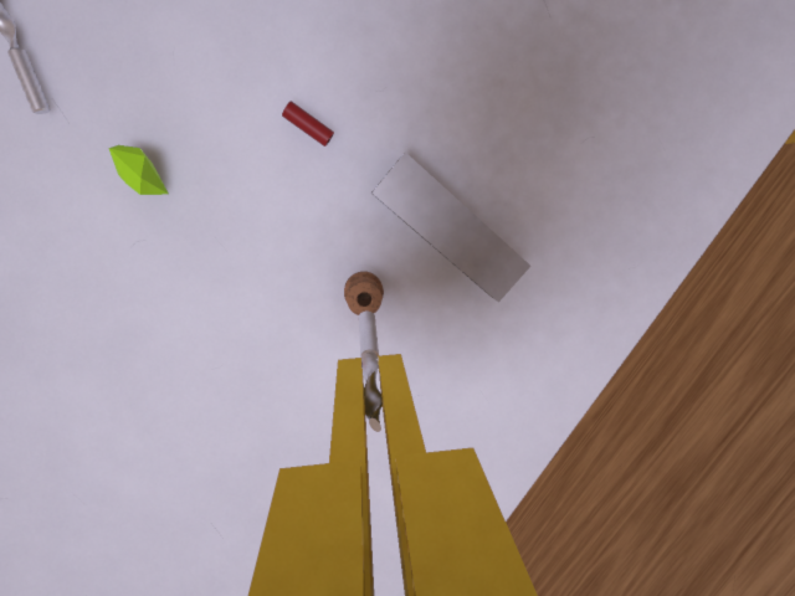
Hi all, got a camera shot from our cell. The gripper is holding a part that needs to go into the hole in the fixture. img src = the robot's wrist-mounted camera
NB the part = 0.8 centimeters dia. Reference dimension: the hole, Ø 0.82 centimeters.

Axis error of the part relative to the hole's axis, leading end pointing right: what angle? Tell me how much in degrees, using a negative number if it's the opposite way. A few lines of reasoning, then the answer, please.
Leading end at (366, 317)
50 mm back along its center line: (372, 391)
If it were straight, that would be at (369, 351)
The difference has a component of 2.3 px right
At about 2.64 px/mm, that's 2.3 / 2.64 = 0.9 mm
Its rear end leans asin(0.9 / 50) = 1° that way, so its leading end points left
Answer: -1

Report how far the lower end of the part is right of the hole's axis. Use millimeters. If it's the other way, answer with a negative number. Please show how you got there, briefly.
Leading end at (366, 317), hole at (364, 299)
Gap along the axis ≈ 33.0 mm
Pushed straight in, it lands at (365, 301)
Its miss has a component of 1.1 px right
Scale that way ≈ 1.83 px/mm
Offset = 1.1 / 1.83 = 0.6 mm
Answer: 0.6

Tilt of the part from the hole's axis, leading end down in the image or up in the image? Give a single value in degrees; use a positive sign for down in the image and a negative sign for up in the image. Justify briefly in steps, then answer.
Leading end at (366, 317)
50 mm back along its center line: (372, 391)
If it were straight, that would be at (369, 351)
The difference has a component of 43.0 px down in the image
At about 2.48 px/mm, that's 43.0 / 2.48 = 17.3 mm
Its rear end leans asin(17.3 / 50) = 20° that way, so its leading end points up in the image
Answer: -20
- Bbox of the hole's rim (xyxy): [356, 292, 371, 306]
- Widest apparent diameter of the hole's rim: 15 px
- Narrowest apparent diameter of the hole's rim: 14 px
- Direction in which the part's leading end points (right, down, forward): [-0.10, -0.54, 0.84]
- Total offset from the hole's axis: 1.3 mm
